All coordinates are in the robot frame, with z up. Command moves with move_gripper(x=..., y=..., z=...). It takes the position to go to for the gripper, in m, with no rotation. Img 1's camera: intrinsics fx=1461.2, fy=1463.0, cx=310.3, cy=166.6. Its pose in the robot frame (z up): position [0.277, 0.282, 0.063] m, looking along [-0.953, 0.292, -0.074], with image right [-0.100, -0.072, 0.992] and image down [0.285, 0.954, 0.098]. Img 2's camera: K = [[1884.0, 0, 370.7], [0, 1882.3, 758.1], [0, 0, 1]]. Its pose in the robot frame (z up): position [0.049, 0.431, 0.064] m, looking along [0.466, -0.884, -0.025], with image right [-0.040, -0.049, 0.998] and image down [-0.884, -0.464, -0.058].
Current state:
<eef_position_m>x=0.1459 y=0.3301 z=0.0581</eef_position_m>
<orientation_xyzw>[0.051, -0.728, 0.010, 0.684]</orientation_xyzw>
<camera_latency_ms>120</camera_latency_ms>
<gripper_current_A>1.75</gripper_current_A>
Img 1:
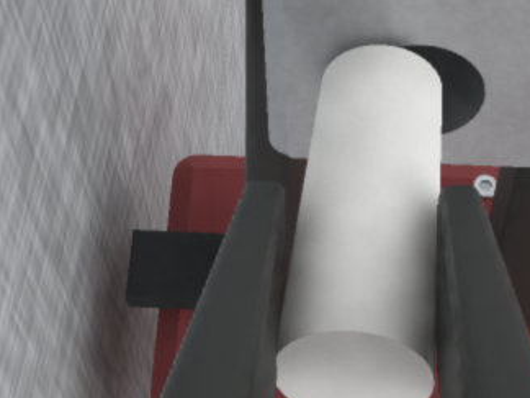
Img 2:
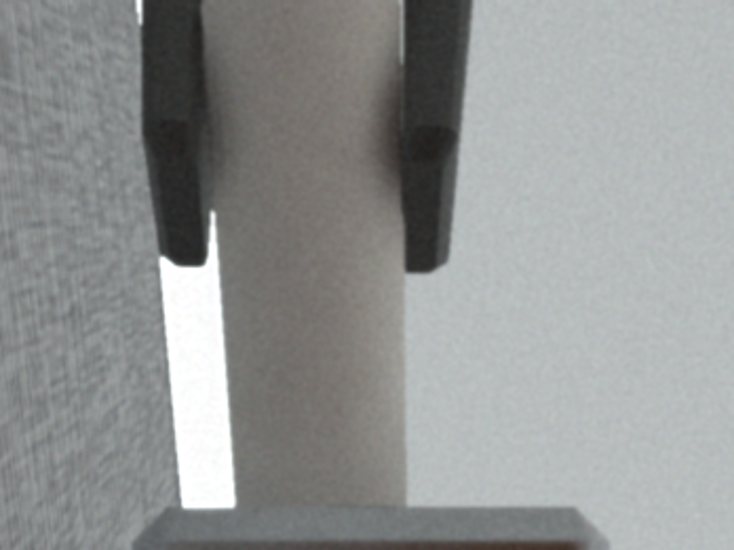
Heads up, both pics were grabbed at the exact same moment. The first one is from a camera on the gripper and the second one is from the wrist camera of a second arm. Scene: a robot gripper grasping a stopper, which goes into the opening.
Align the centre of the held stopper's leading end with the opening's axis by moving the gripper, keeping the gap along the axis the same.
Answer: move_gripper(x=0.1453, y=0.3306, z=0.0621)
